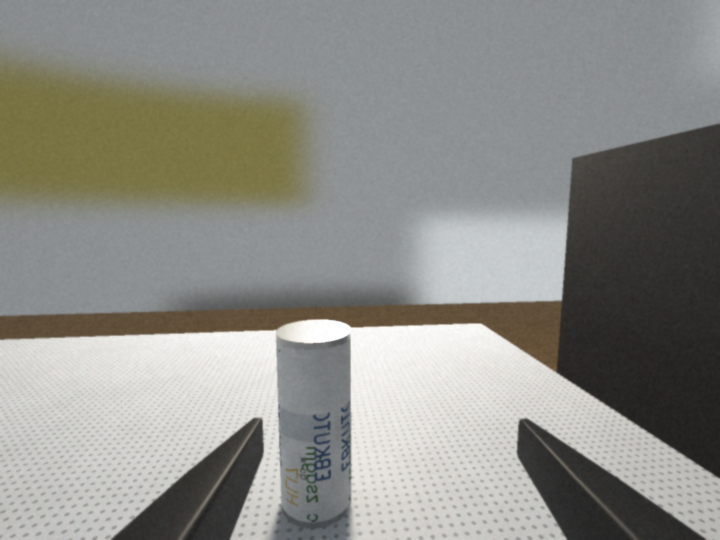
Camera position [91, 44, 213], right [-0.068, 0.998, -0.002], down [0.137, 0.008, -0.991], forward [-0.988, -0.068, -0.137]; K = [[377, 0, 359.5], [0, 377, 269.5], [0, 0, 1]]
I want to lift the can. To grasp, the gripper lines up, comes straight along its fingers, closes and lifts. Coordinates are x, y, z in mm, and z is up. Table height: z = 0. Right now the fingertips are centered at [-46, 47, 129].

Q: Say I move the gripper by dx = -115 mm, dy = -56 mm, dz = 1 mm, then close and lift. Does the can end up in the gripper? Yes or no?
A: Yes
